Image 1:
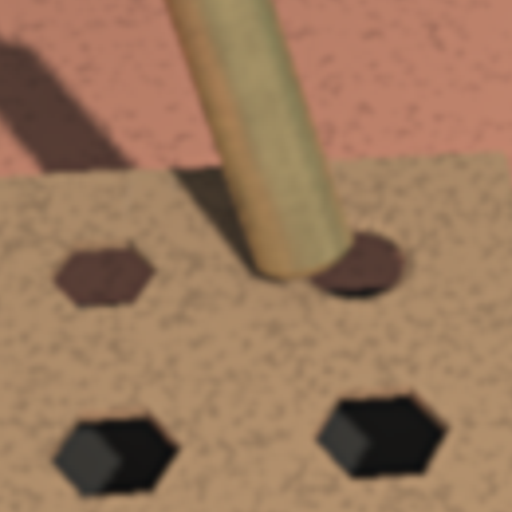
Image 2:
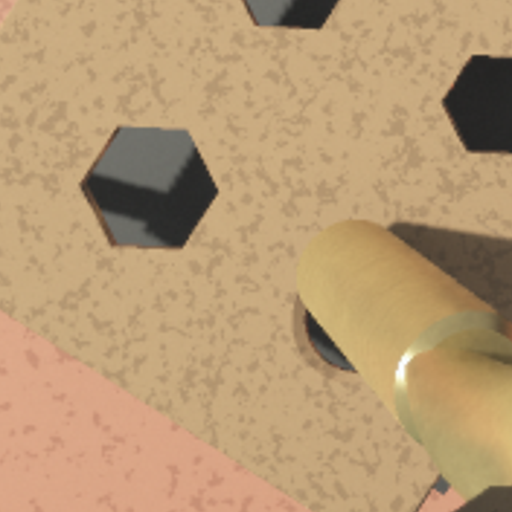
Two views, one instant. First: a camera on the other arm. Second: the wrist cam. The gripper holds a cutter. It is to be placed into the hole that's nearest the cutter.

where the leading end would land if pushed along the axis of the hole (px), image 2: x=358, y=263
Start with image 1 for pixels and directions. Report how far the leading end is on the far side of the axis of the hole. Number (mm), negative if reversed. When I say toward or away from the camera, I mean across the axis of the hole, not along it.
-4.2
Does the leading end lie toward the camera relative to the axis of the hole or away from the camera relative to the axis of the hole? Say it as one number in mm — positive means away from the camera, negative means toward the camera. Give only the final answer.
-4.2
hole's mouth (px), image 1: x=354, y=258
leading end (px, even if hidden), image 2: x=349, y=269
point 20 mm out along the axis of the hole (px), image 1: x=354, y=140
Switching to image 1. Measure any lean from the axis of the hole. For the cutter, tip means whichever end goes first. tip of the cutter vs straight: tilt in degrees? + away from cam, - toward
-24°
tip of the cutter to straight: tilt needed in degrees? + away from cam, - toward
+24°
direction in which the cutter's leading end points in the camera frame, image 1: [0.24, 0.84, 0.48]
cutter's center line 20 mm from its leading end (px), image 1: x=257, y=113
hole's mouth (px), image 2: x=355, y=321
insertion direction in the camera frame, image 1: [-0.10, 0.61, 0.78]
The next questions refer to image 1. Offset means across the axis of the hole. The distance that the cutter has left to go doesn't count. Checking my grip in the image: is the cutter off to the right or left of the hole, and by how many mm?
Left, 5.7 mm
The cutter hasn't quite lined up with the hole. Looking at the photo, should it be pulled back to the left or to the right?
It should be pulled back to the right.
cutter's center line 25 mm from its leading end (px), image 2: x=402, y=320
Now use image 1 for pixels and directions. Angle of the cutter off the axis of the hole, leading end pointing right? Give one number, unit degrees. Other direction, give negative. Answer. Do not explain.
17
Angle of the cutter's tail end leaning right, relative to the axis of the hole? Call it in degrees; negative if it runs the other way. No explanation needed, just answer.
-17
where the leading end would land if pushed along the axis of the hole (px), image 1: x=309, y=281
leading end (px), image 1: x=308, y=261
